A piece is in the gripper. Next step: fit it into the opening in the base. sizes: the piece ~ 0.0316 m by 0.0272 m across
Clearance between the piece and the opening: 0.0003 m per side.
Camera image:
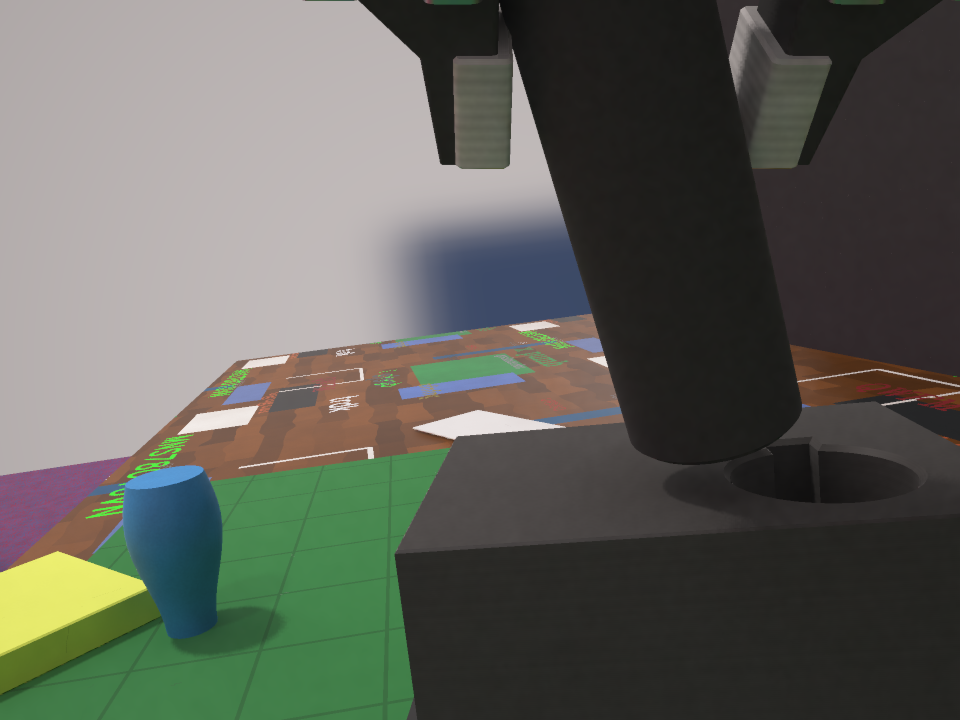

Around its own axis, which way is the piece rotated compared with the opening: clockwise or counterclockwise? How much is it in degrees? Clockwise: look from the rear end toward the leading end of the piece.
Counterclockwise, 6°
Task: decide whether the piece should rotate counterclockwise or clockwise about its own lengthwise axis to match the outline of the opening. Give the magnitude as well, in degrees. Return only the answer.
Clockwise, 6°
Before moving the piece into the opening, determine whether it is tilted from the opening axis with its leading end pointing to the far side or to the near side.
Far side
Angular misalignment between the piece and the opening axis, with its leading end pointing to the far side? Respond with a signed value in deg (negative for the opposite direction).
+14
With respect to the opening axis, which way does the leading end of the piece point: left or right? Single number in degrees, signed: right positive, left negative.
+8
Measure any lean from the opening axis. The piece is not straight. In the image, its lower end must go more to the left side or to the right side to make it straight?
left
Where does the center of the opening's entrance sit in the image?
(820, 470)
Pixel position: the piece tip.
(713, 423)
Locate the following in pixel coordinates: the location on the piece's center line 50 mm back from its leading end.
(634, 115)
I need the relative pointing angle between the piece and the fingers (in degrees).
32°
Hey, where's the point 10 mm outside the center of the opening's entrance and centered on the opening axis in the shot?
(817, 410)
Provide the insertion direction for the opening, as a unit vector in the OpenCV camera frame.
[0.11, 0.98, 0.15]
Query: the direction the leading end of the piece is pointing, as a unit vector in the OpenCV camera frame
[0.32, 0.90, 0.31]
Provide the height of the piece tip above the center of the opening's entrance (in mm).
9.3 mm
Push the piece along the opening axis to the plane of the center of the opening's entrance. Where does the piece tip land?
(717, 478)
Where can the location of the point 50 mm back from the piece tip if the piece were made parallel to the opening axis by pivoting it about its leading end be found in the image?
(691, 104)
